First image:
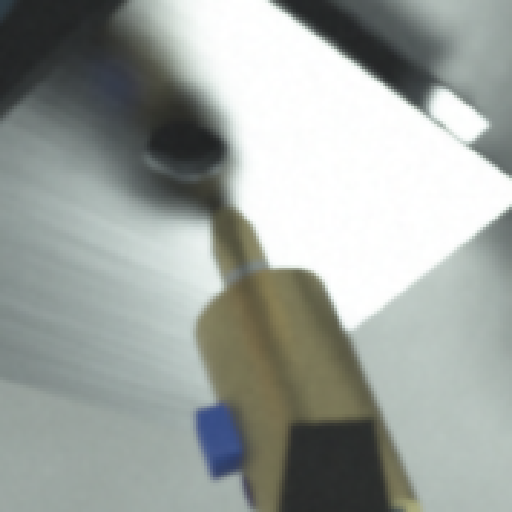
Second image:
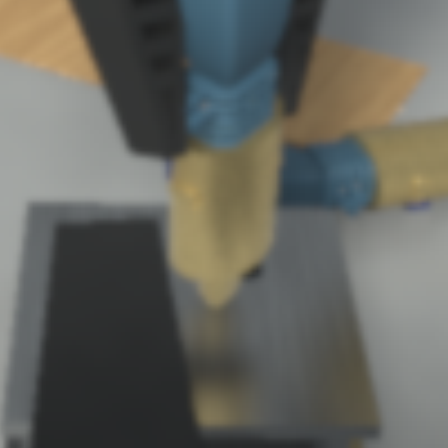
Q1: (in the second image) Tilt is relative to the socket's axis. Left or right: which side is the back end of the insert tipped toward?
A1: Left
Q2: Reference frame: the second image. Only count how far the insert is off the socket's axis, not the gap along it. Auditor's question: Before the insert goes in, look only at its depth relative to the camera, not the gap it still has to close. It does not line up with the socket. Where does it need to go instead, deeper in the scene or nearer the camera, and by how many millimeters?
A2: Deeper in the scene, 10.1 mm
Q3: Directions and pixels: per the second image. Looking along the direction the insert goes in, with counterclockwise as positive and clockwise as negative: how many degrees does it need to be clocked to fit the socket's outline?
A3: 42°
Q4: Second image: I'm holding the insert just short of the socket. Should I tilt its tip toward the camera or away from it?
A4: Toward the camera.
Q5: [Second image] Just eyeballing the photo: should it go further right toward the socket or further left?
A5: It should go further right.
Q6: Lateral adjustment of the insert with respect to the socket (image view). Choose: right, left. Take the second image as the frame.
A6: Right
